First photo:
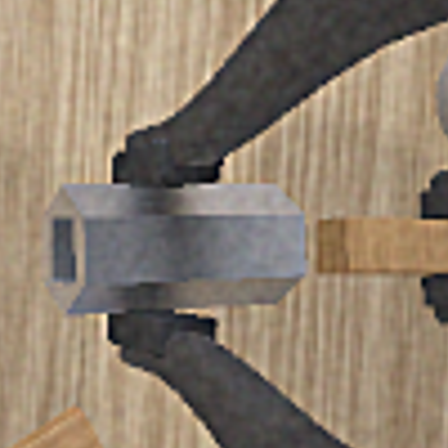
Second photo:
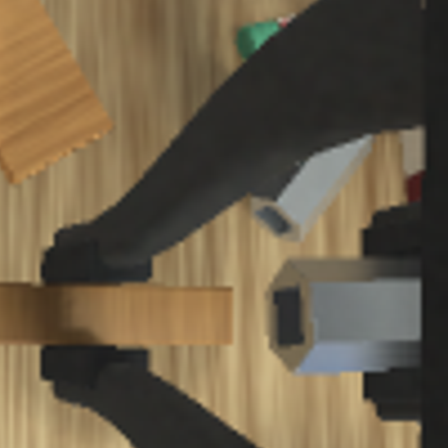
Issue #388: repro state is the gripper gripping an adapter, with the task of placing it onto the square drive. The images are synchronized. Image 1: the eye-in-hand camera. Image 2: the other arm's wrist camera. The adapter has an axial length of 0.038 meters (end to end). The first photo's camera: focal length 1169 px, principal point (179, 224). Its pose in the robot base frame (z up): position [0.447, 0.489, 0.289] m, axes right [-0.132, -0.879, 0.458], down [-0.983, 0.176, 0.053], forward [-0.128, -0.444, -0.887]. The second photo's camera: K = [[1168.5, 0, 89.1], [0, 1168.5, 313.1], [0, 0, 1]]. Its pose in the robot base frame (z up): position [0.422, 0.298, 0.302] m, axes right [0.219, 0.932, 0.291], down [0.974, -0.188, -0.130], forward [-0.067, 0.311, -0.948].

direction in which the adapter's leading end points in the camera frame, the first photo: [0.89, -0.02, 0.45]
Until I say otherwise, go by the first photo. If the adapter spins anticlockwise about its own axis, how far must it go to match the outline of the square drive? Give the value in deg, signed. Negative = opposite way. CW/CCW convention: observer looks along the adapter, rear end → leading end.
4
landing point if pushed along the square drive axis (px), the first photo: (336, 245)
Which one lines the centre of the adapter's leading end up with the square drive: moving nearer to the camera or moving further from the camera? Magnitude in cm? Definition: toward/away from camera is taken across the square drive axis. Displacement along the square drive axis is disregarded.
further, 0.14 cm
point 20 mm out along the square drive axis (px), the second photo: (329, 316)
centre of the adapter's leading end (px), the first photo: (278, 244)
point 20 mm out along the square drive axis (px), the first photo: (229, 244)
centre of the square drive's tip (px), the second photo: (221, 315)
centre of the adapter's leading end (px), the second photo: (288, 316)
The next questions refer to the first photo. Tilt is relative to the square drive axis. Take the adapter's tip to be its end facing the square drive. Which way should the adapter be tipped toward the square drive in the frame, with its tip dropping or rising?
dropping
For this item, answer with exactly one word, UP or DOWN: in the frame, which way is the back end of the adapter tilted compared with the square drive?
DOWN
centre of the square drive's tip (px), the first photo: (331, 246)
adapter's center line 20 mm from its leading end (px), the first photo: (169, 247)
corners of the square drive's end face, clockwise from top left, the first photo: (315, 220), (347, 215), (348, 272), (316, 275)
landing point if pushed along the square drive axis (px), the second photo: (225, 316)
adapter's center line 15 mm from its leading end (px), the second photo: (367, 314)
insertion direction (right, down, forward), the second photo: [-0.96, -0.01, -0.30]
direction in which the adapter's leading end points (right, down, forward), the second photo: [-0.95, 0.03, -0.30]
